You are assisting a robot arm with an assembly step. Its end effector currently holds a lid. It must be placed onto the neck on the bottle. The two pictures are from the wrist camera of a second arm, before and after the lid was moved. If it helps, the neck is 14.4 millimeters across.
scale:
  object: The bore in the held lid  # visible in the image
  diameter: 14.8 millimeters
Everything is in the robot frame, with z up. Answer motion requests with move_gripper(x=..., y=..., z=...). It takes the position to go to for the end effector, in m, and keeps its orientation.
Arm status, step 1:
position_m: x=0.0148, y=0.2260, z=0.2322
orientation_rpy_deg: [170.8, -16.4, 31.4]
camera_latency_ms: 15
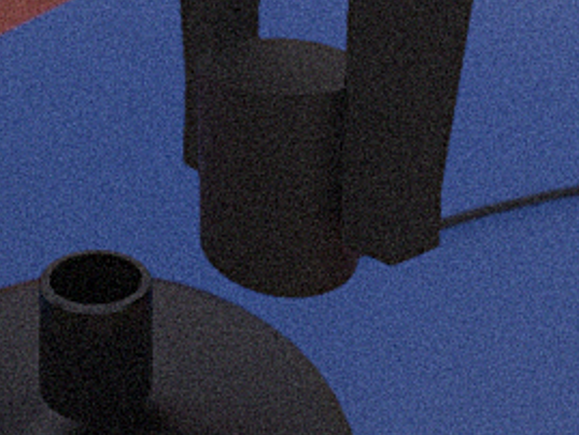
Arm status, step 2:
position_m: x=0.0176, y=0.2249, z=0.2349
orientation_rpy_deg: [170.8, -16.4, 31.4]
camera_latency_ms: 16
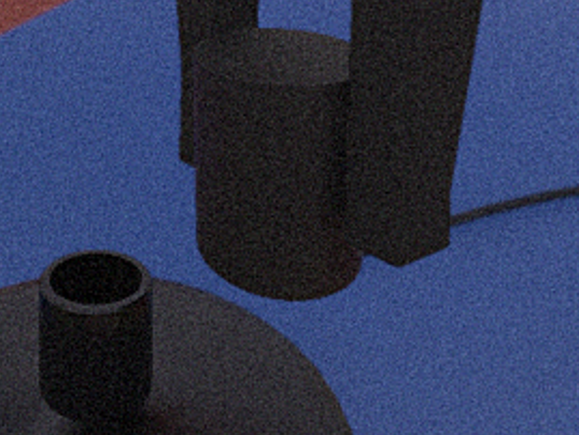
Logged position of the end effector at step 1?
x=0.0148, y=0.2260, z=0.2322
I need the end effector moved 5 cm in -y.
move_gripper(x=0.0176, y=0.1749, z=0.2349)
